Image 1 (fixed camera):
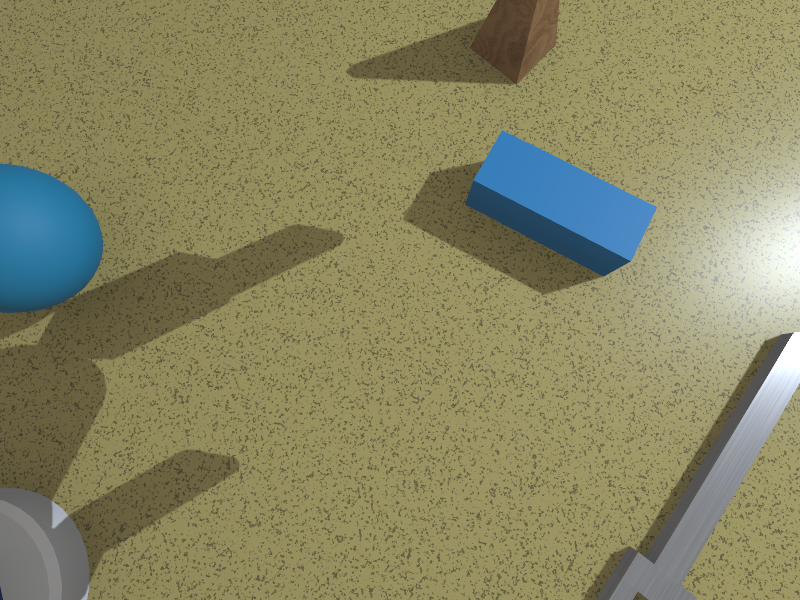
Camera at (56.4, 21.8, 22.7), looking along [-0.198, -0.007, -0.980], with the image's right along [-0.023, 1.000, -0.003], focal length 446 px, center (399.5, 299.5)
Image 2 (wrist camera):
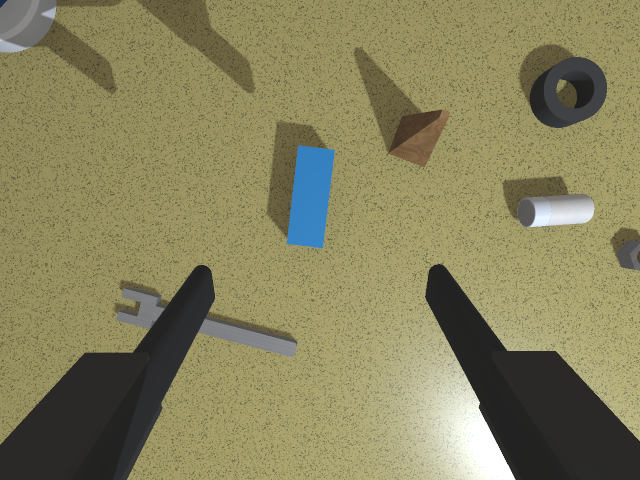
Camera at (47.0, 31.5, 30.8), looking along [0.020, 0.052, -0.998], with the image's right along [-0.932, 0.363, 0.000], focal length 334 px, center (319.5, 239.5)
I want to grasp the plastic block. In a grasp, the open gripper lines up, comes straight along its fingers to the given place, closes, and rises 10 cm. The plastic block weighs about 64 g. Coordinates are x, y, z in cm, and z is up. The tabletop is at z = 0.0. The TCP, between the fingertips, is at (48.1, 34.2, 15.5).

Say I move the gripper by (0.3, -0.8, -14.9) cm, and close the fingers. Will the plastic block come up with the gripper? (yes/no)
yes

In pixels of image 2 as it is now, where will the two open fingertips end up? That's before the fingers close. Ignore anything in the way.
(259, 246) and (367, 246)

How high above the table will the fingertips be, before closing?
0.6 cm
